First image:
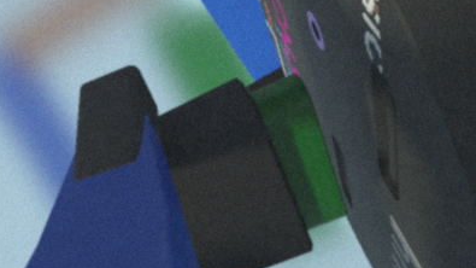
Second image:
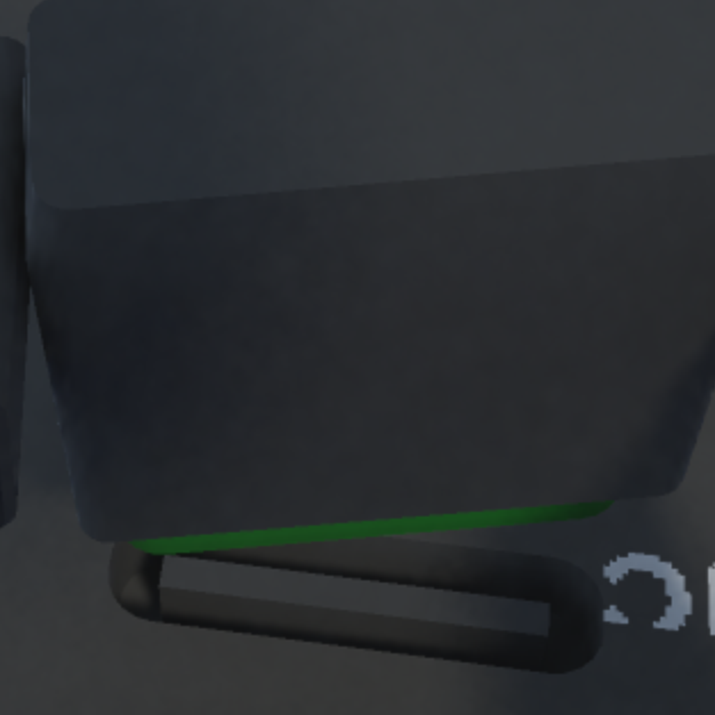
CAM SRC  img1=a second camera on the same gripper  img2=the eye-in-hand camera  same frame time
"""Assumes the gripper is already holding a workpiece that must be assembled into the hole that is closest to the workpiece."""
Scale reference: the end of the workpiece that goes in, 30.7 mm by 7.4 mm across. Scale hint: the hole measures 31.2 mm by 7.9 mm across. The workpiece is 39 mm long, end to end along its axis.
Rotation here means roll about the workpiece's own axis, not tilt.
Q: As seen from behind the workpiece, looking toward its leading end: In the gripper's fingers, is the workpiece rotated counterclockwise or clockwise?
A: counterclockwise
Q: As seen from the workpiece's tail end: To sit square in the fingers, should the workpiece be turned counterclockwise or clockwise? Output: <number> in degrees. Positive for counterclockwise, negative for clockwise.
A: -4
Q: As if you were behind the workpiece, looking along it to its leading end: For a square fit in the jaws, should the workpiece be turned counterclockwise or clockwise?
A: clockwise
